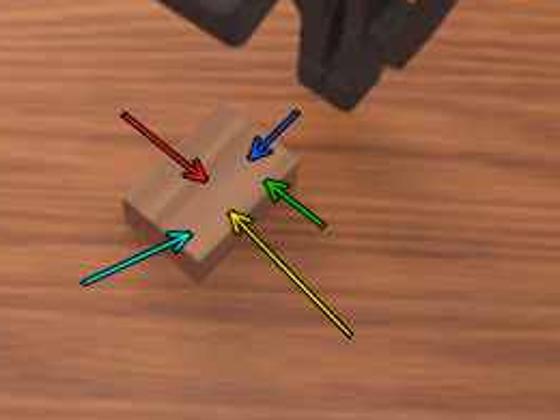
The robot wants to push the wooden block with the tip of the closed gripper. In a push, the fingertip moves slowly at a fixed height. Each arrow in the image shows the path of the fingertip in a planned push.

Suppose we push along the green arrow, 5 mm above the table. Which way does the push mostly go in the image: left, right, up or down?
left

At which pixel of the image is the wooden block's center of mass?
(211, 191)

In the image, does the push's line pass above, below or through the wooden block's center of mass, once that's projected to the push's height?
Above it

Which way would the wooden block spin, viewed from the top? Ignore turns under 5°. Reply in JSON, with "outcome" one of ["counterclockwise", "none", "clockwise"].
{"outcome": "counterclockwise"}
